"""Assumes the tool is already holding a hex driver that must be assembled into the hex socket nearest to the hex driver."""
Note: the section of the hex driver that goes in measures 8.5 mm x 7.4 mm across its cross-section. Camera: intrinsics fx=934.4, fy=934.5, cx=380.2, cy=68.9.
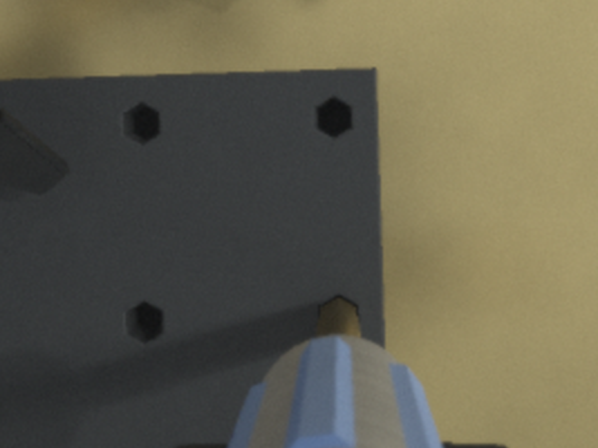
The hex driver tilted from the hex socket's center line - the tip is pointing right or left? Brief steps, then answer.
Tip at x=338, y=317
50 mm back along its center line: x=337, y=378
If it were straight, that would be at x=324, y=382
The difference has a component of 13.4 px right
At about 6.29 px/mm, that's 13.4 / 6.29 = 2.1 mm
Its tail end leans asin(2.1 / 50) = 2° that way, so its tip points left
So: Left
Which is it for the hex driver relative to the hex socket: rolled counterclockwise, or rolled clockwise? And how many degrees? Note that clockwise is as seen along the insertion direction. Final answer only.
2° clockwise
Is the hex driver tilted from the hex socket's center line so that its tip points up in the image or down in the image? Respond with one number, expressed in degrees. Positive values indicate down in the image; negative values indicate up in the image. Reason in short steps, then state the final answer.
Tip at x=338, y=317
50 mm back along its center line: x=337, y=378
If it were straight, that would be at x=324, y=382
The difference has a component of 3.7 px up in the image
At about 6.4 px/mm, that's 3.7 / 6.4 = 0.6 mm
Its tail end leans asin(0.6 / 50) = 1° that way, so its tip points down in the image
So: 1
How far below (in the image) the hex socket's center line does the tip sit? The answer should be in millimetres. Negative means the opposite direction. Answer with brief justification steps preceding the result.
Tip at x=338, y=317, hex socket at x=338, y=316
Gap along the axis ≈ 1.2 mm
Pushed straight in, it lands at x=338, y=316
Its miss has a component of 0.7 px up in the image
Scale that way ≈ 4.74 px/mm
Offset = 0.7 / 4.74 = 0.1 mm
So: -0.1
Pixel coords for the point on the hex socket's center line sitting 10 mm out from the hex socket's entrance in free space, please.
x=336, y=326
